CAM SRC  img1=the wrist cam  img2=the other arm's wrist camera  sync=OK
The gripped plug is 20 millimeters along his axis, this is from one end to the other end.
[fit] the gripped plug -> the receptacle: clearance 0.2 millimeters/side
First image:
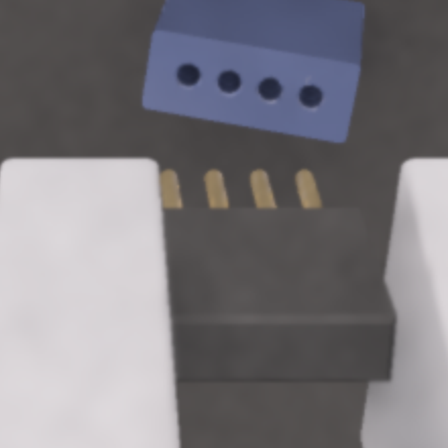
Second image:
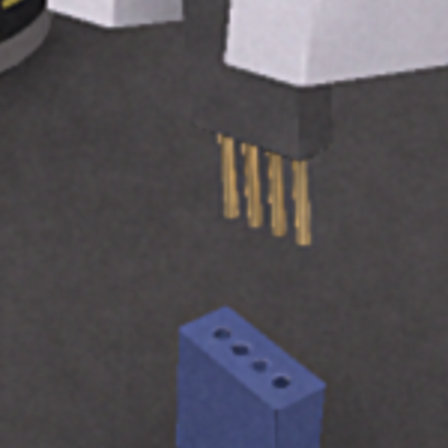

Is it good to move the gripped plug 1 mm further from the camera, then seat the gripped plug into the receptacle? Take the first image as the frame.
Not yet. That move goes the wrong way. Swing the gripped plug's back end 10° to the left, pivoting on its tip. Roll it 7° clockwise, as seen from its back end. Shift the gripped plug 1 mm nearer to the camera. Then slide it straight in.
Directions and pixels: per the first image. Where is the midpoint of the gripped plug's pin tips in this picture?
x=236, y=178
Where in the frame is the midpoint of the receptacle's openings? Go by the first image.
x=249, y=86
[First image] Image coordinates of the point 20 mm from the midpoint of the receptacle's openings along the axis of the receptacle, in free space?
x=220, y=212
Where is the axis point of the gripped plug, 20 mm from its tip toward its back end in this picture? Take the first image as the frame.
x=275, y=349
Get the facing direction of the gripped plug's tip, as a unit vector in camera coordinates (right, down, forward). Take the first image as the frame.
[0.00, -0.43, 0.90]
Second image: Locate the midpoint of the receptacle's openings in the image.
x=250, y=356
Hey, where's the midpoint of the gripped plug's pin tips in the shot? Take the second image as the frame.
x=267, y=228
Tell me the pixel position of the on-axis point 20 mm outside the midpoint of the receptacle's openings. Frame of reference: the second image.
x=263, y=146
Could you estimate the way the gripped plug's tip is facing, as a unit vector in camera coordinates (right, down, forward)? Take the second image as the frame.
[0.09, 0.82, 0.56]
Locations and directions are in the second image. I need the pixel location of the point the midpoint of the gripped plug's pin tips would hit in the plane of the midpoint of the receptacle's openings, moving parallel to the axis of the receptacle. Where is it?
x=259, y=348
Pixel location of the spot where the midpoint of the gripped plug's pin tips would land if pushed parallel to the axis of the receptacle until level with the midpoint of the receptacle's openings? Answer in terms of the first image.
x=252, y=106
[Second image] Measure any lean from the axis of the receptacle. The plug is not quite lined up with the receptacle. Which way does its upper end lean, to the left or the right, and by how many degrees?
To the left, 6°
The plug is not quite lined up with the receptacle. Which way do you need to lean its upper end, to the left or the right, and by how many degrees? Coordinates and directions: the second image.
To the right, 6°
